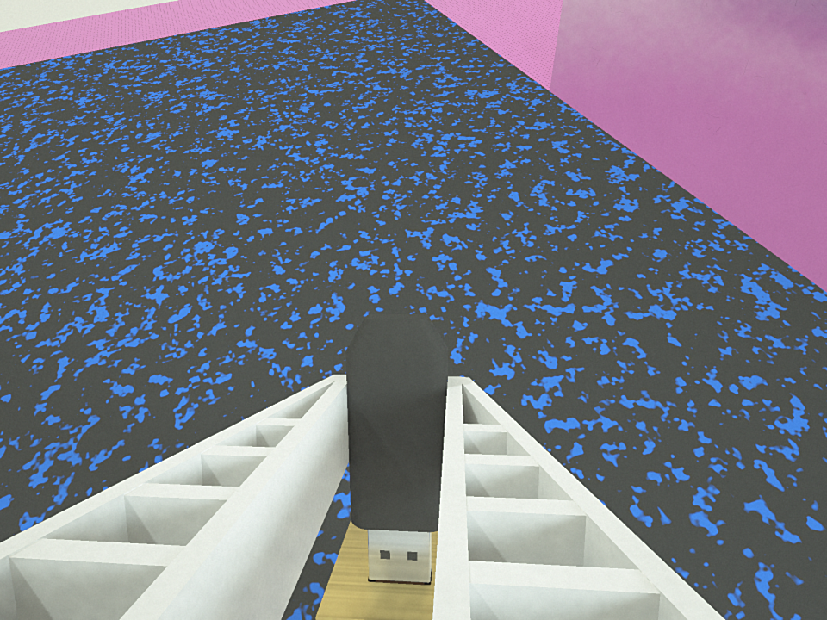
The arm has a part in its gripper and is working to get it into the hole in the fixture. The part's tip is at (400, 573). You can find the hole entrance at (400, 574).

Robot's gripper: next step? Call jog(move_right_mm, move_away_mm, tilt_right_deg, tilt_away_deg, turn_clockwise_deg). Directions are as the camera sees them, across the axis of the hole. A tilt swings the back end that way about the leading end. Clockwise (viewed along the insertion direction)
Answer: jog(0.0, 0.0, 0, 0, 0)

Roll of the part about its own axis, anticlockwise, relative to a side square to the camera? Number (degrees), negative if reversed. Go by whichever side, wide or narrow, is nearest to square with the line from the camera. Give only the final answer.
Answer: -7

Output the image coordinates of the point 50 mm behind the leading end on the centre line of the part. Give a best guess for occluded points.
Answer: (396, 326)

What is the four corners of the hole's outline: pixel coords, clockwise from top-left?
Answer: (371, 564), (432, 568), (431, 585), (367, 581)

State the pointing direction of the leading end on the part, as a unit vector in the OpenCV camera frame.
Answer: [0.01, 0.99, 0.17]

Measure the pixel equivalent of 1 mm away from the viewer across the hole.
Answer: 3.5

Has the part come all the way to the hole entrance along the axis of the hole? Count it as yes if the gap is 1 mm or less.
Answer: Yes

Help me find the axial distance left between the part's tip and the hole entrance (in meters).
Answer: 0.0002 m

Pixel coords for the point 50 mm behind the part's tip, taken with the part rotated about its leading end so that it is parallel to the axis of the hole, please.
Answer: (397, 326)

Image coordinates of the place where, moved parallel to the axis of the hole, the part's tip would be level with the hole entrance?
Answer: (400, 574)

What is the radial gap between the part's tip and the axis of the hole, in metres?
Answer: 0.0000 m
